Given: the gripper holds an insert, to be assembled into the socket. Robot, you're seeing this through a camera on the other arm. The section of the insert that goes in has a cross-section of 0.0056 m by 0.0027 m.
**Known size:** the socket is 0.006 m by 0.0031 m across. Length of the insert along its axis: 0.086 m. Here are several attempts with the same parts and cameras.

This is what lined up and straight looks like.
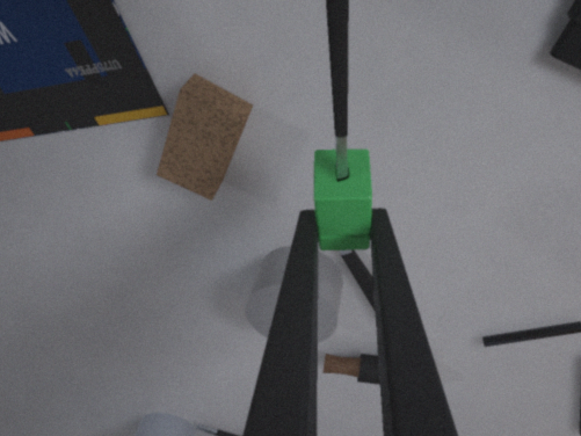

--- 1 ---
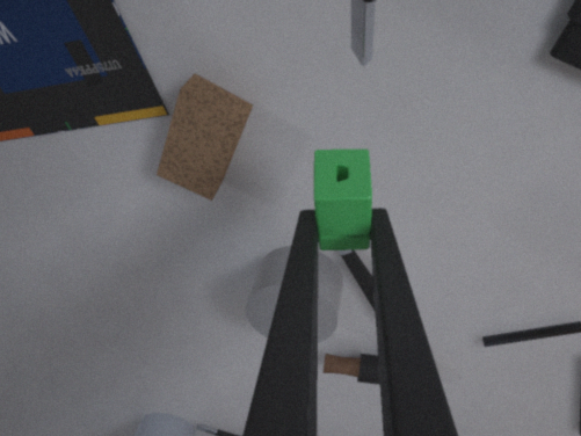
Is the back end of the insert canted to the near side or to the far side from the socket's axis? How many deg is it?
near side, 10°
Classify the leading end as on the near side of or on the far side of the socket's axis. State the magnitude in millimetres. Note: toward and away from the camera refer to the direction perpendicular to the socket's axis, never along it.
far side, 2 mm
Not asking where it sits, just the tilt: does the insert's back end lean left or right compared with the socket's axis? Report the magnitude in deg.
0°
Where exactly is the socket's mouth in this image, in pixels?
[342, 172]
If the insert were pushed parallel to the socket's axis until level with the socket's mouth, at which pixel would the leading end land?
[360, 168]

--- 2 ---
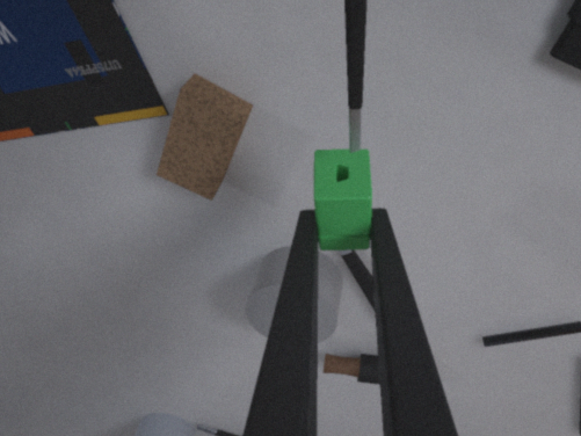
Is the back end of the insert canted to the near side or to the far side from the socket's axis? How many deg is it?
near side, 5°
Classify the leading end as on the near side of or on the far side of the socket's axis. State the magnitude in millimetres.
0 mm
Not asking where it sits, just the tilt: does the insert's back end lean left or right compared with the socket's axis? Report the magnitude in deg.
0°
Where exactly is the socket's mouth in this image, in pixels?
[342, 172]
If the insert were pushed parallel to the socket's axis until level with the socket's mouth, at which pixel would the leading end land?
[354, 172]

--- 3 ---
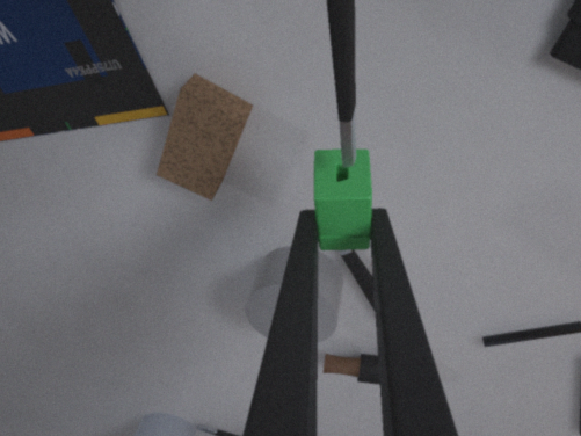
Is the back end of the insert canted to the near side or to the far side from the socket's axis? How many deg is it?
0°
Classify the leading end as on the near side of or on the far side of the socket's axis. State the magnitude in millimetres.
near side, 3 mm
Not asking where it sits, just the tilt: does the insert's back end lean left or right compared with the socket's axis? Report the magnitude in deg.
left, 2°
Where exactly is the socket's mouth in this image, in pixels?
[342, 172]
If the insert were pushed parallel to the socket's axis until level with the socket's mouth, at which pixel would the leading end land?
[349, 181]

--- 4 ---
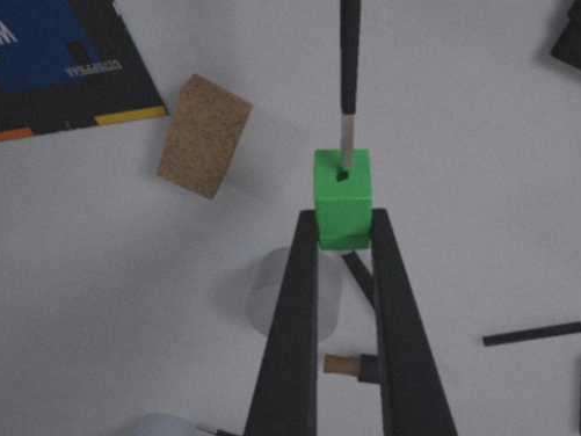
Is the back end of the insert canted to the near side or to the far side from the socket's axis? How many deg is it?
far side, 21°
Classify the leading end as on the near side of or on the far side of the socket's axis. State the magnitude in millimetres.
0 mm
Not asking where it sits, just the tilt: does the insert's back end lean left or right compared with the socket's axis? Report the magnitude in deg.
right, 2°
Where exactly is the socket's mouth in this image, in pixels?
[342, 172]
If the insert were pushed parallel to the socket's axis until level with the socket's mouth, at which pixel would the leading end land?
[346, 172]

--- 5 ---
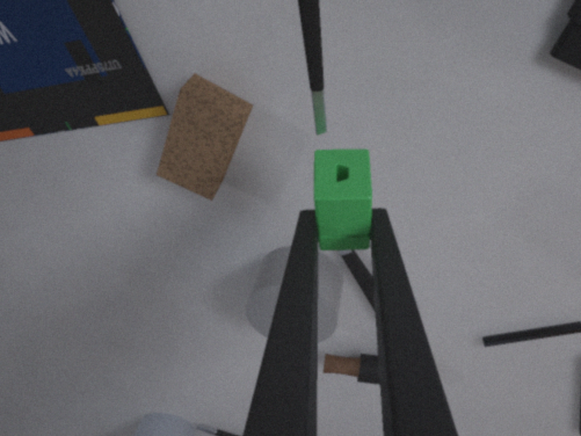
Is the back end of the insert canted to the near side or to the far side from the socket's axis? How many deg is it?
near side, 7°
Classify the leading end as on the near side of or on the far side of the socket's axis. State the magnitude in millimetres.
far side, 5 mm
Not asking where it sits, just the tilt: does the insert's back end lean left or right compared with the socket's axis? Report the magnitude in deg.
left, 1°
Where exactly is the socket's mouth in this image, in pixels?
[342, 172]
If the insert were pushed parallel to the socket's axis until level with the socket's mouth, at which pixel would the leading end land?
[323, 159]

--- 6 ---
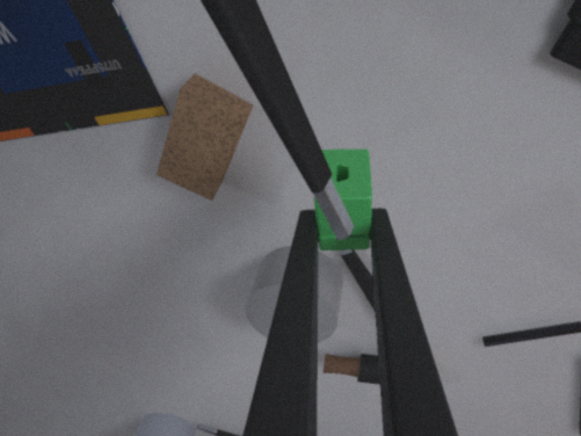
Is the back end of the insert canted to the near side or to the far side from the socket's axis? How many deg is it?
far side, 14°
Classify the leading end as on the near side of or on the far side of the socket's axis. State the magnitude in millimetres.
near side, 21 mm
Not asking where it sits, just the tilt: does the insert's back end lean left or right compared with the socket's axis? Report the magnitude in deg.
left, 20°
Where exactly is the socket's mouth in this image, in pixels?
[342, 172]
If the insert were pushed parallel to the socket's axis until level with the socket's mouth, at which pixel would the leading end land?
[346, 239]

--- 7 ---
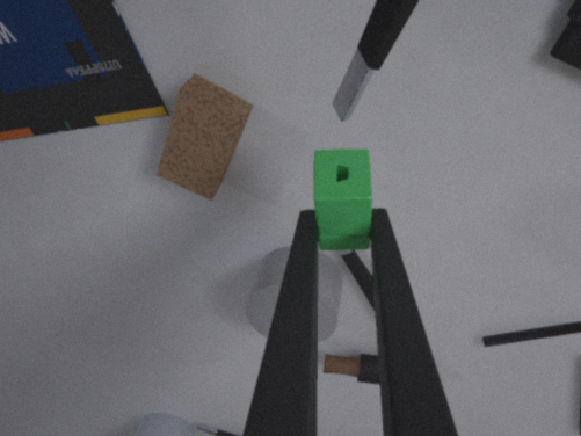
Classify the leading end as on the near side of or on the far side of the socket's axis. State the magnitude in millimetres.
near side, 2 mm
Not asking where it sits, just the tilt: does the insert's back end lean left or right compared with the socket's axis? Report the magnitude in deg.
right, 23°
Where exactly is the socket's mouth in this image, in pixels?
[342, 172]
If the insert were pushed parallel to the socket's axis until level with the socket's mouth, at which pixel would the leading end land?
[343, 178]
